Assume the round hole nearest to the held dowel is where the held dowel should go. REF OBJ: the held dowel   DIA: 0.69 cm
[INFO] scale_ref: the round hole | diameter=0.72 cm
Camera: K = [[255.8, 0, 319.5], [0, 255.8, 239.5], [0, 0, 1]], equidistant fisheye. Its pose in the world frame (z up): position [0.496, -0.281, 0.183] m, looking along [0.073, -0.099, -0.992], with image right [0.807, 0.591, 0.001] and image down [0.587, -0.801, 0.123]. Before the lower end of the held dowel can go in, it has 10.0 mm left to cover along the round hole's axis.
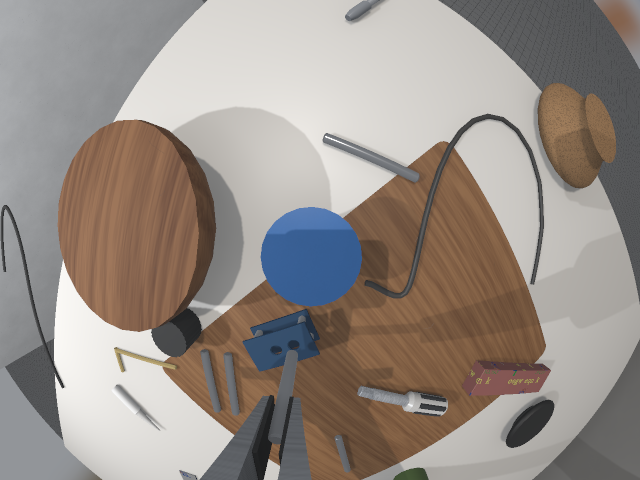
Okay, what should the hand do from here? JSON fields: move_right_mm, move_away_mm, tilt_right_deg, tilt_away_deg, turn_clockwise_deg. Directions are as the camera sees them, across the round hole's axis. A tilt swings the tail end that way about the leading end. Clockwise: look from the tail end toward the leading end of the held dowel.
{"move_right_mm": 0.0, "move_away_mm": 0.0, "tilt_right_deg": 0, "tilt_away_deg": 0, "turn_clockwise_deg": 0}

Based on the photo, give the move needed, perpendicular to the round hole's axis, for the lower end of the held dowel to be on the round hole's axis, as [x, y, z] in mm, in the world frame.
[0.0, 0.0, 0.0]

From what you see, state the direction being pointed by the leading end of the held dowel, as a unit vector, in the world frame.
[0.01, -0.01, -1.00]

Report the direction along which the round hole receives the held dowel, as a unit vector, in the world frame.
[0.00, 0.00, -1.00]

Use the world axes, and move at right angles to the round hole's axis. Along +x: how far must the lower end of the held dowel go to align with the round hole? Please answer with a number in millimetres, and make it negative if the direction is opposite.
0

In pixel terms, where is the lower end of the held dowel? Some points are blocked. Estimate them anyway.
(292, 353)

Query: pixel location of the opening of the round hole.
(293, 345)

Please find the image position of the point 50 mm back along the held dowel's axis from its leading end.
(281, 410)

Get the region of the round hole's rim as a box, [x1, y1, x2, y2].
[288, 340, 299, 350]

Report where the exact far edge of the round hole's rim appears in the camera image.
(293, 350)

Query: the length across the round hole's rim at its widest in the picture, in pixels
11 px

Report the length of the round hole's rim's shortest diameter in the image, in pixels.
9 px

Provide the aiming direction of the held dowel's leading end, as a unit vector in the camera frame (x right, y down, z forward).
[0.00, -0.11, 0.99]

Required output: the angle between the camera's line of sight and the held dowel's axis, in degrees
33°

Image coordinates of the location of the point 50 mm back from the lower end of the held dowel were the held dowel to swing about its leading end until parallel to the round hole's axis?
(282, 411)

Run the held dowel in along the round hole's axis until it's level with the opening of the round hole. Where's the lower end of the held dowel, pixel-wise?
(294, 345)
